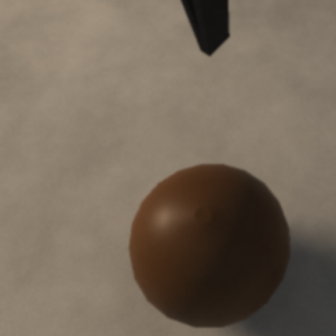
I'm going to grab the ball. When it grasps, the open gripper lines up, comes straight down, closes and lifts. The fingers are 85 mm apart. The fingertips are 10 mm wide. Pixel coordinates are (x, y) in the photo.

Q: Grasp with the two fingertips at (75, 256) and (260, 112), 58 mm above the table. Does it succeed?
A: No
